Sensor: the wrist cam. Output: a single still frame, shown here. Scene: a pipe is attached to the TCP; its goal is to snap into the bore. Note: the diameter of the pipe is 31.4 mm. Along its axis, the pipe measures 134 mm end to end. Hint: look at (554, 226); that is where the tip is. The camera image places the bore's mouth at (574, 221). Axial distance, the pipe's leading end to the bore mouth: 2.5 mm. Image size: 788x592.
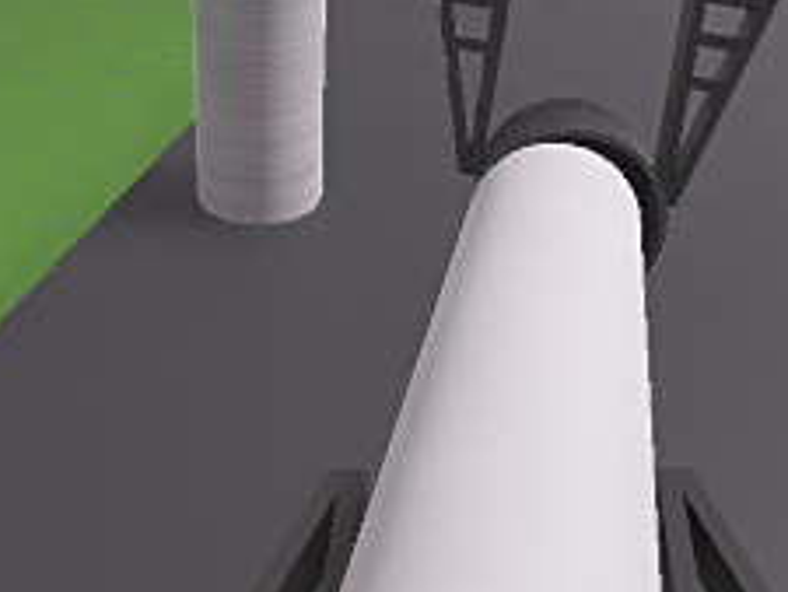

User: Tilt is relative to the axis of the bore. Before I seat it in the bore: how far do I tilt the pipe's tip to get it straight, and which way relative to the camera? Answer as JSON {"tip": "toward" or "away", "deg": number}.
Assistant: {"tip": "toward", "deg": 2}

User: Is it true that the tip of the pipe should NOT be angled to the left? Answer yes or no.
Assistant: no

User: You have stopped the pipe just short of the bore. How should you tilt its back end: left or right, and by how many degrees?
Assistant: Right, 7°
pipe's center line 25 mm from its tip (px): (547, 277)
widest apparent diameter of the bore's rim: 173 px
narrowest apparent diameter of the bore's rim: 161 px
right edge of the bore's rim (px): (658, 200)
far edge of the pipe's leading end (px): (573, 303)
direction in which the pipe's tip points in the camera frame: [0.06, -0.33, 0.94]
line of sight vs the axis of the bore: 21 deg
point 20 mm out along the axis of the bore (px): (585, 262)
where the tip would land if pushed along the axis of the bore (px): (552, 221)
